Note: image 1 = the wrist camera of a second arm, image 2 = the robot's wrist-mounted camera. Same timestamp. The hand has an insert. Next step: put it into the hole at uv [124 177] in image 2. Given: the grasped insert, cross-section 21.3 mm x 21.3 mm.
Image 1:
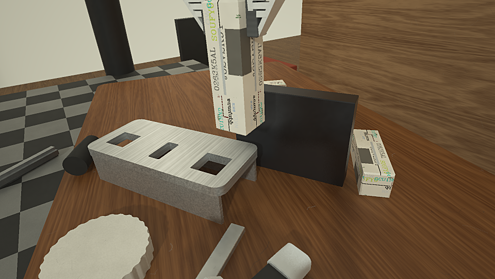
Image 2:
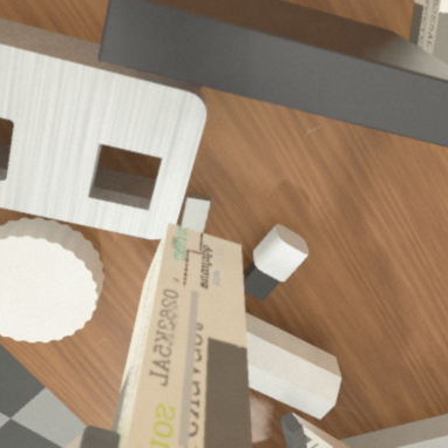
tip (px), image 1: [241, 125]
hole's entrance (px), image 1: [211, 163]
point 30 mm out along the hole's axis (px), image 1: [206, 125]
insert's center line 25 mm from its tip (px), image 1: [238, 86]
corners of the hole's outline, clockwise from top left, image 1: [189, 167], [207, 152], [232, 158], [216, 175]
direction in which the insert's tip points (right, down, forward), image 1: [0.05, 0.87, 0.48]
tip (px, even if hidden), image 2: [192, 261]
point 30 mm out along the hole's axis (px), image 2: [105, 231]
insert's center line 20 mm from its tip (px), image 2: [187, 316]
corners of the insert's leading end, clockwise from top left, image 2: [171, 224], [236, 244], [212, 295], [149, 277]
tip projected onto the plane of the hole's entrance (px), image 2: [197, 194]
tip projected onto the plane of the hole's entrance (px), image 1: [243, 172]
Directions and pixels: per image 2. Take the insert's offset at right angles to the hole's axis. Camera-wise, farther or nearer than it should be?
Farther
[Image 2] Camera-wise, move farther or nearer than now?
Nearer
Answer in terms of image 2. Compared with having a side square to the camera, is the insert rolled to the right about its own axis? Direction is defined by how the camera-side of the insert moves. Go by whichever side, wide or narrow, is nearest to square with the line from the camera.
yes
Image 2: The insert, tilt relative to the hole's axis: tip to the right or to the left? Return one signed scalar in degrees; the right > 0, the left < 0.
1
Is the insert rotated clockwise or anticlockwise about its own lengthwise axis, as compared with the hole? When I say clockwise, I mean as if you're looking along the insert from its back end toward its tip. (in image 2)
clockwise
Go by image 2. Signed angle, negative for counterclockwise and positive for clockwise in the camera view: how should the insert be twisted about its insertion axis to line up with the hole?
-5°
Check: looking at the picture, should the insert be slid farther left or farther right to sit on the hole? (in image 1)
Farther left
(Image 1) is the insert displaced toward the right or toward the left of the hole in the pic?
toward the right
